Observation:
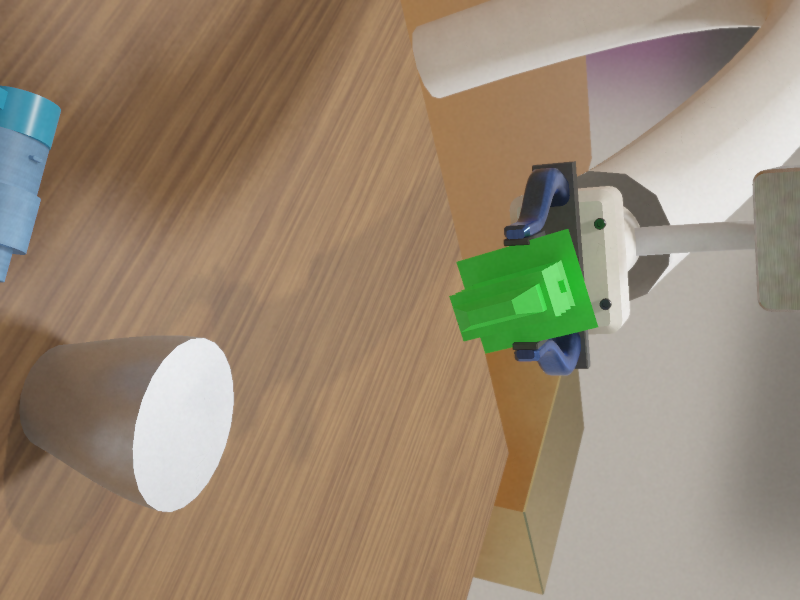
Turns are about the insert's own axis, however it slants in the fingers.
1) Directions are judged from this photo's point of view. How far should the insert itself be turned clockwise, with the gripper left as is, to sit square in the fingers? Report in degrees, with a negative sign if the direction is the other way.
+13
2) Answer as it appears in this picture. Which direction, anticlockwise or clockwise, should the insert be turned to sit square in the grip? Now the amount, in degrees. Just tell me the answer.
clockwise, 13 deg
